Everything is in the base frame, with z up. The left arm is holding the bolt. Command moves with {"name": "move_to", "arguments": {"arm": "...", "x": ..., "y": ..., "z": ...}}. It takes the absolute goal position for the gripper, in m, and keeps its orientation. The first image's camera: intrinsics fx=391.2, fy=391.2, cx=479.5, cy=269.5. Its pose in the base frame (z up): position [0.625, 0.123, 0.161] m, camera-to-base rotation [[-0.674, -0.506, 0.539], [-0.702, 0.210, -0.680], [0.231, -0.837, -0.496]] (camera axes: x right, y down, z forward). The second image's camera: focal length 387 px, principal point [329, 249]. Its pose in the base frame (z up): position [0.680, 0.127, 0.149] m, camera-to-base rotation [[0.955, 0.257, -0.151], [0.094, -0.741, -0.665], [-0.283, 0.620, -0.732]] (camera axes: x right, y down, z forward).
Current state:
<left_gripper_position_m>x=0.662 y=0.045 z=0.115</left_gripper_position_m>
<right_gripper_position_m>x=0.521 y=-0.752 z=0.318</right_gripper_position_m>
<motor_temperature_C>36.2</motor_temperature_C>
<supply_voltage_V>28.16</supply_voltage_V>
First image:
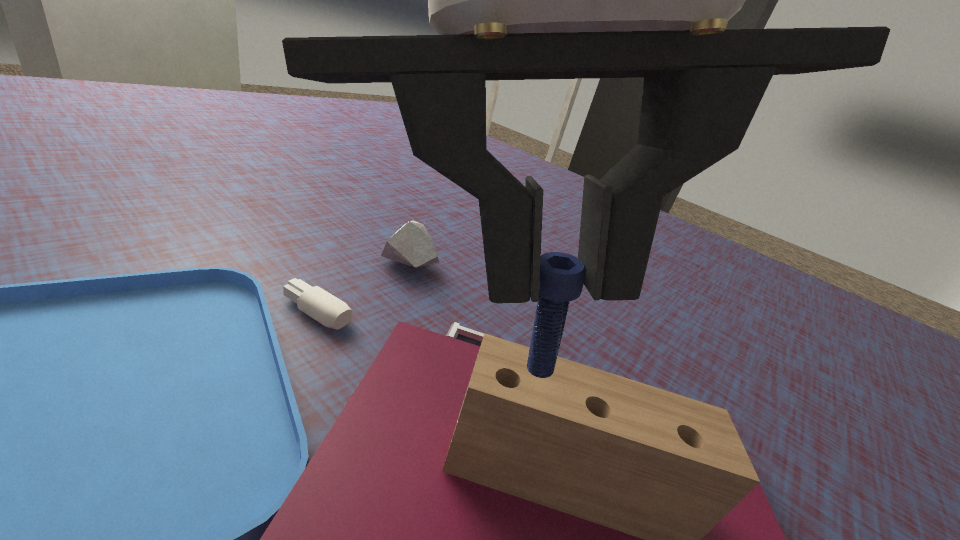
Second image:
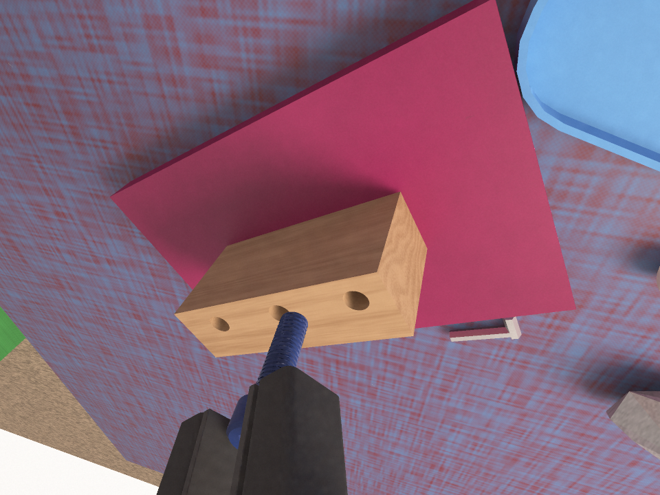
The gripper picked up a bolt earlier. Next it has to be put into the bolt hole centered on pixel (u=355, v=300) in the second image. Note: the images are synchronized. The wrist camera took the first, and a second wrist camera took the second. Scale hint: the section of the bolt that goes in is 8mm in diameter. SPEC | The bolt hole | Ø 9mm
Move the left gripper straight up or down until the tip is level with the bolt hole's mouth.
{"name": "move_to", "arguments": {"arm": "left", "x": 0.662, "y": 0.045, "z": 0.093}}

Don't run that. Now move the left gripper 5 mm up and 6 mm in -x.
{"name": "move_to", "arguments": {"arm": "left", "x": 0.656, "y": 0.045, "z": 0.120}}
